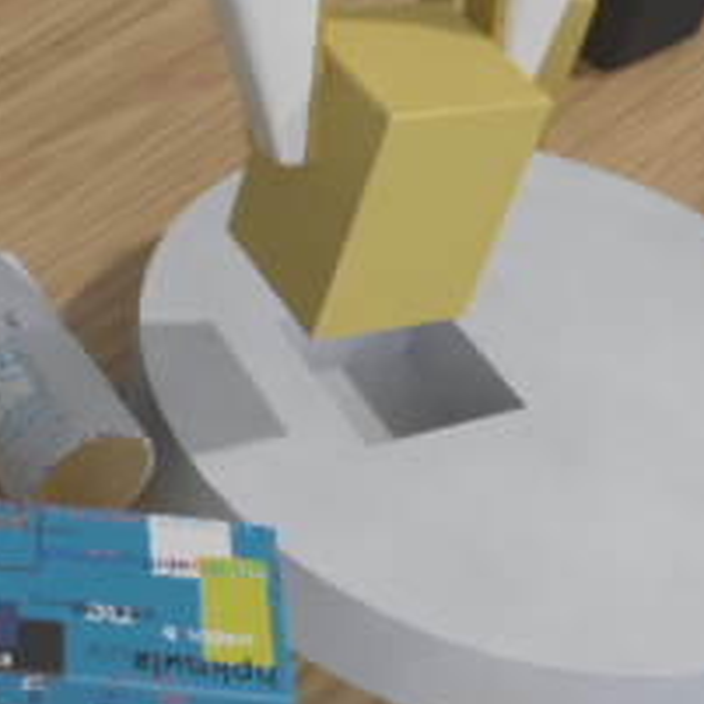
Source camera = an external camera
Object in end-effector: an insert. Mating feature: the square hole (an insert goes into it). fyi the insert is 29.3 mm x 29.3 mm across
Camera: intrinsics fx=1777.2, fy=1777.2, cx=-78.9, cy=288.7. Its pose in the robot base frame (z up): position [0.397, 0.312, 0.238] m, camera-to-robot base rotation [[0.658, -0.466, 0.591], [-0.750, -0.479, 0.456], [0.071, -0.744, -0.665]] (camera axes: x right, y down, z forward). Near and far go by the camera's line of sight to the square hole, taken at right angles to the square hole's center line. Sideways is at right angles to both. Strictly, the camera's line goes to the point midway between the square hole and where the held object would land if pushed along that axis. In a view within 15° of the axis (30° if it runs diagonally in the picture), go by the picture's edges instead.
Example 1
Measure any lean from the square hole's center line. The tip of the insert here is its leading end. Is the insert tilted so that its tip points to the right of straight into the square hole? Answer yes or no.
no

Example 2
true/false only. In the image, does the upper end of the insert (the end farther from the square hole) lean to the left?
false

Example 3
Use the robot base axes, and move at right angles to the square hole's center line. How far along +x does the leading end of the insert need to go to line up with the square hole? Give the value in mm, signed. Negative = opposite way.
17.7

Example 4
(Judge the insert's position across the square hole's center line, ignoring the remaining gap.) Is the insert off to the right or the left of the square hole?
It's off to the left.

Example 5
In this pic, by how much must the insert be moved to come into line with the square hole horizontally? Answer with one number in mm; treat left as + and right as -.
-13.9 mm

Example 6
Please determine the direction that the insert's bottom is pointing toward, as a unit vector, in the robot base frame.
[-0.07, 0.02, -1.00]

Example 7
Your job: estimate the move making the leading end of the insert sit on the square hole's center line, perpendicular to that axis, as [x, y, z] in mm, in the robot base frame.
[17.7, -8.6, 0.0]

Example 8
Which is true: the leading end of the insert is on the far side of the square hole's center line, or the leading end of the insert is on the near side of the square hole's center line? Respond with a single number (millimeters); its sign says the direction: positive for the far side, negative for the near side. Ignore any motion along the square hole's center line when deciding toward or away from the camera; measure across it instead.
-13.9

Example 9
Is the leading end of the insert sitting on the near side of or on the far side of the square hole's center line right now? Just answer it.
near side

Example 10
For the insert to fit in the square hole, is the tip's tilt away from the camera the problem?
No

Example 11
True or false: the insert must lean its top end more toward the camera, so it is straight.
True
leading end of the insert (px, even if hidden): (341, 275)
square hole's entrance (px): (398, 363)
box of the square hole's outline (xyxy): [273, 287, 527, 447]
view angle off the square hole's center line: 49°
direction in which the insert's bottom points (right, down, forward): [-0.13, 0.76, 0.63]
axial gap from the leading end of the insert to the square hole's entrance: 26.8 mm
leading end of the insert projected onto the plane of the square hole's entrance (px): (306, 387)
